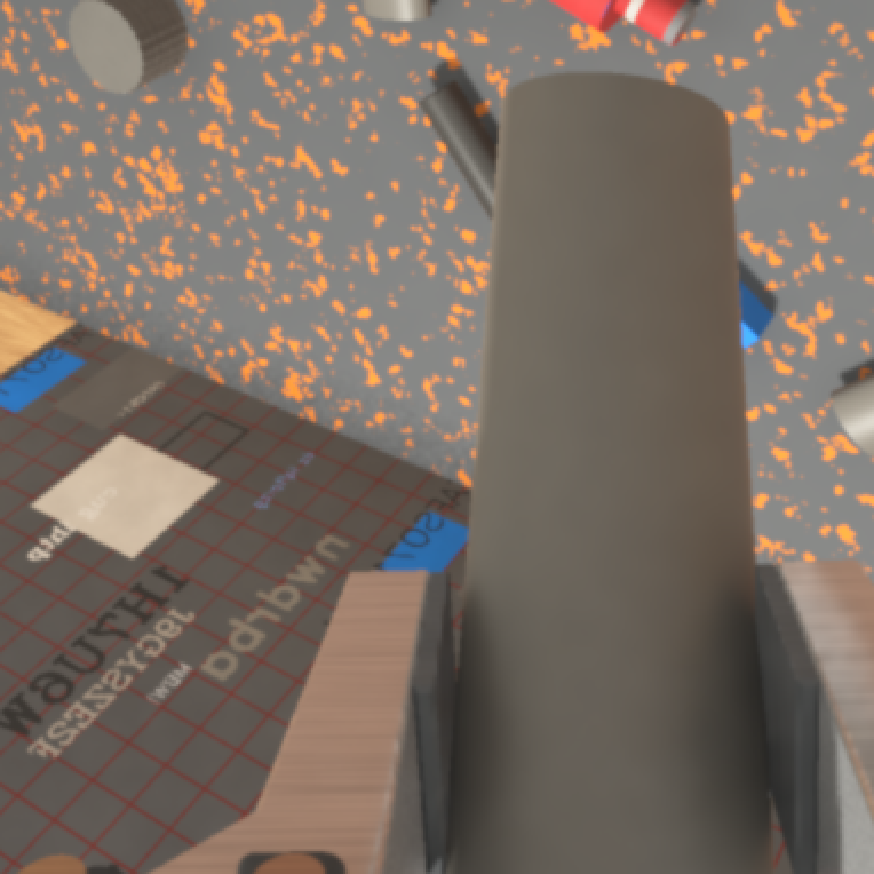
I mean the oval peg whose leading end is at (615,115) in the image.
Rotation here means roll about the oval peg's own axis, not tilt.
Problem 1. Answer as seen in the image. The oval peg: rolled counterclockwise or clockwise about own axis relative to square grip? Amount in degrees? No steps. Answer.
Clockwise, 11°

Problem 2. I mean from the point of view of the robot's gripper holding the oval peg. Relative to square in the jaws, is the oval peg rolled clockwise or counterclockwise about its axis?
Clockwise

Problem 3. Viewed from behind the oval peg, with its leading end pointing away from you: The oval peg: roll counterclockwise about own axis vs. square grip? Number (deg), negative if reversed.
-11

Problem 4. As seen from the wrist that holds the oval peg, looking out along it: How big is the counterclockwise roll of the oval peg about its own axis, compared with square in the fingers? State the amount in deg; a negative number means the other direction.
-11
